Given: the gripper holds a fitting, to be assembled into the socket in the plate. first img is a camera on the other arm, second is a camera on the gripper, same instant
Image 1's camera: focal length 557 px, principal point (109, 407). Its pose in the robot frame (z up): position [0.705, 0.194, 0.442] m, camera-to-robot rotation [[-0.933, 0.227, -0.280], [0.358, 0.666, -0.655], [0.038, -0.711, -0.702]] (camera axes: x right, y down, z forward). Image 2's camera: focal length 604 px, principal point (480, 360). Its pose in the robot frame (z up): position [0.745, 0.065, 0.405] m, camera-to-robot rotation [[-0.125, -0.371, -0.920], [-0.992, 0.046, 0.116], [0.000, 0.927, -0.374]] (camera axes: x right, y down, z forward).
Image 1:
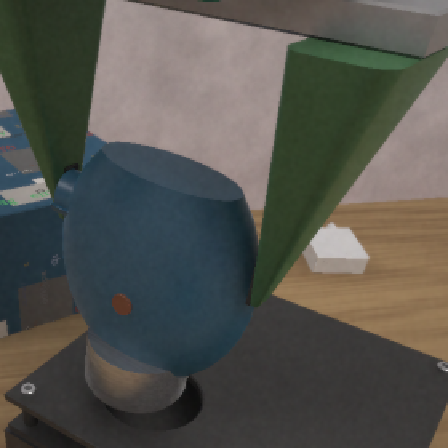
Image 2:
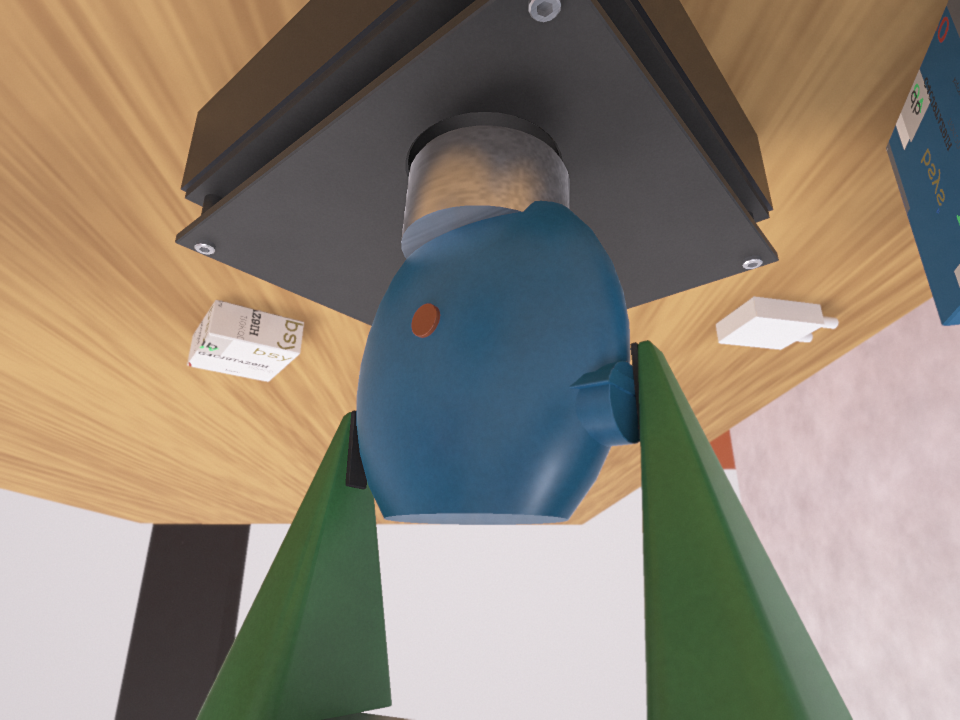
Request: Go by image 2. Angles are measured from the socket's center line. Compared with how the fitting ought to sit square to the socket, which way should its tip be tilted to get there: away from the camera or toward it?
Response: Away from the camera
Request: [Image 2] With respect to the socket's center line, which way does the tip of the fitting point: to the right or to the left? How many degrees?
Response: 3.3° right
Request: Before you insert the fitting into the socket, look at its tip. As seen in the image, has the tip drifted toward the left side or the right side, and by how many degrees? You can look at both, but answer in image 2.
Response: The right side, 3.3 degrees
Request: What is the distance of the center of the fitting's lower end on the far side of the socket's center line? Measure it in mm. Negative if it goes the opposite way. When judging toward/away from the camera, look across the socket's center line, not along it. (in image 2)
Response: -6.3
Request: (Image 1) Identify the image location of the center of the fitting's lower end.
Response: (134, 377)
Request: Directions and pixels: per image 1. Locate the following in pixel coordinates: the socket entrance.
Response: (152, 393)
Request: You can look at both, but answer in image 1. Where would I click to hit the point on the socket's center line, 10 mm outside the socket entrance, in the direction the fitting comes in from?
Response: (155, 370)
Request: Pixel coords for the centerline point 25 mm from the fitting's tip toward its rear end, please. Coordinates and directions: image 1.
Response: (145, 314)
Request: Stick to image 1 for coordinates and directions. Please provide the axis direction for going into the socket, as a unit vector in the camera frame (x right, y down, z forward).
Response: [-0.04, 0.71, 0.70]
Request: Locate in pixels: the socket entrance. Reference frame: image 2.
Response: (484, 170)
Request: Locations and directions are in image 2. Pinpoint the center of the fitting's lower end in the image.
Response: (489, 178)
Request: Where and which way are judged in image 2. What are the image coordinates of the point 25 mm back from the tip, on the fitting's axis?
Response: (482, 290)
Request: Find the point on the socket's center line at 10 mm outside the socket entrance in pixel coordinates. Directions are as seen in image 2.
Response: (484, 209)
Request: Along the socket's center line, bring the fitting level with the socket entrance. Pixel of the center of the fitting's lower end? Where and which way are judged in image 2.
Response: (489, 150)
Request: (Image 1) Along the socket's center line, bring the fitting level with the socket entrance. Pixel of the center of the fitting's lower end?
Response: (133, 394)
